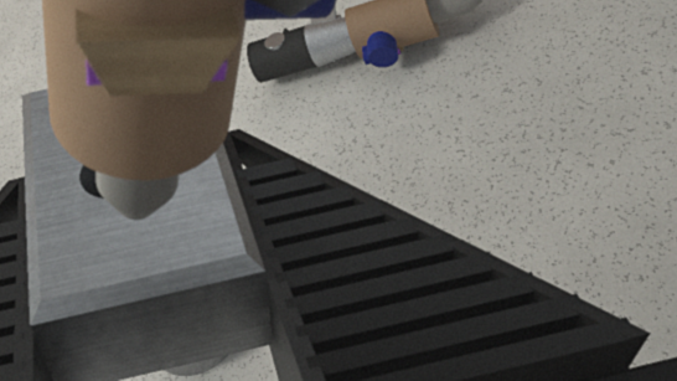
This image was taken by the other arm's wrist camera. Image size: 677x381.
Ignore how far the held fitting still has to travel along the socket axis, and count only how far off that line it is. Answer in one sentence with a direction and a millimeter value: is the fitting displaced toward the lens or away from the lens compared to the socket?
It is displaced 14.9 mm toward the lens.
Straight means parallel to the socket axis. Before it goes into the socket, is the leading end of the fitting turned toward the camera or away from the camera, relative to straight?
away
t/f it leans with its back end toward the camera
true
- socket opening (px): (113, 171)
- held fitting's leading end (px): (136, 204)
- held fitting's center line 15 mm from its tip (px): (140, 112)
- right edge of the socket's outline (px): (146, 162)
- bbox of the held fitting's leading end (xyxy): [117, 189, 155, 220]
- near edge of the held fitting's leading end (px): (139, 219)
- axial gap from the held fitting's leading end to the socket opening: 9.6 mm
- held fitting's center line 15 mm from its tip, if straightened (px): (112, 105)
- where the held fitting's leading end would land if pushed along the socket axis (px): (149, 257)
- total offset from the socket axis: 15.0 mm
